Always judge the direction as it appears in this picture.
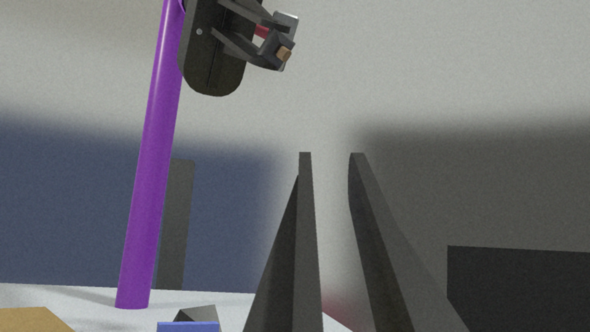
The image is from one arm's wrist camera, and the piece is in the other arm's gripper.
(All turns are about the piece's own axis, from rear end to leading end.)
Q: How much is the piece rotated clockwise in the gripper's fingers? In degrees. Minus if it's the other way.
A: 18
